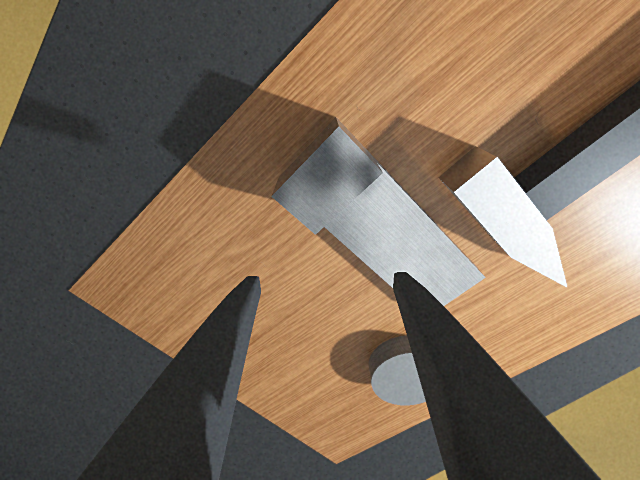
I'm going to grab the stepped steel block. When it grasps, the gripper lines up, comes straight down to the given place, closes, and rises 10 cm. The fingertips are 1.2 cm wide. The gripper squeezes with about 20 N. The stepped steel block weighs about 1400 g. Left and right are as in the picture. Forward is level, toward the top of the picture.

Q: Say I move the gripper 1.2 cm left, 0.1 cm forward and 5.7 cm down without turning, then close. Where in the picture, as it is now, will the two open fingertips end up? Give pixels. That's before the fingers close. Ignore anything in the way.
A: [255, 232] and [357, 229]

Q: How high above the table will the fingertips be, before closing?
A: 3.0 cm

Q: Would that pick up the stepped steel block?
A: No.
